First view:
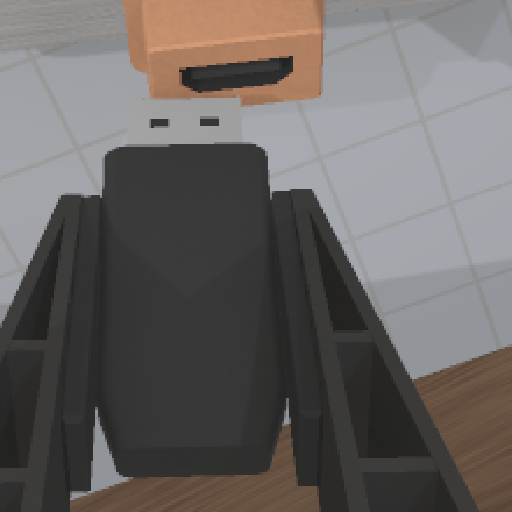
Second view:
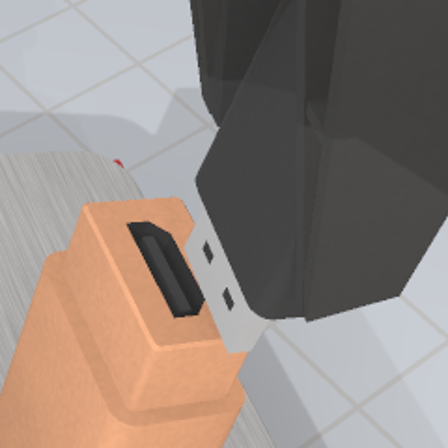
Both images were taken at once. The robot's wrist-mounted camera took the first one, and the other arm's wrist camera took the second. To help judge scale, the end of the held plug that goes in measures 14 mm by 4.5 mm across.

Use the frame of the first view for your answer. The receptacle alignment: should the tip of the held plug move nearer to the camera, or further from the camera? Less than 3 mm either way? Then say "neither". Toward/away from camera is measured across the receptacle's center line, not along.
neither
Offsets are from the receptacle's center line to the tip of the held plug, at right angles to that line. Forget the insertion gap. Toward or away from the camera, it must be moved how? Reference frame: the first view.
Toward the camera
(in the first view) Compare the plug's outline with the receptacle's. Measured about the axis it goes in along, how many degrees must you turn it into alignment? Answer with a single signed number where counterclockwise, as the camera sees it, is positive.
+2 degrees
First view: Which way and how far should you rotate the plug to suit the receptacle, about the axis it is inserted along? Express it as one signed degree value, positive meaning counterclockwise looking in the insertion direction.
+2°
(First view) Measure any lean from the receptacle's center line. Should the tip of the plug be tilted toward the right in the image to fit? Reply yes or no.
no
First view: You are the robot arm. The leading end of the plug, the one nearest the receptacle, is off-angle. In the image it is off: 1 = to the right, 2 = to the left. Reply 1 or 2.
1
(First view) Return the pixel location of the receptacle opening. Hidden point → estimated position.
(236,75)
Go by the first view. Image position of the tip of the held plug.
(184,109)
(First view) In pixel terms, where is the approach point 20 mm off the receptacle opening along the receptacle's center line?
(260,199)
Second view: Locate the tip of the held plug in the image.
(223,299)
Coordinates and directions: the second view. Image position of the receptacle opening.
(168,267)
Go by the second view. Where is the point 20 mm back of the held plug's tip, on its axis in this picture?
(293,173)
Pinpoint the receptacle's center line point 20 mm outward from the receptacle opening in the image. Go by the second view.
(225,128)
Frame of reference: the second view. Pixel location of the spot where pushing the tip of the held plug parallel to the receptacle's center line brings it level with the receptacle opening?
(217,312)
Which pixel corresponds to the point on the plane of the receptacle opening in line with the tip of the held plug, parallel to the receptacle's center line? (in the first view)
(182,97)
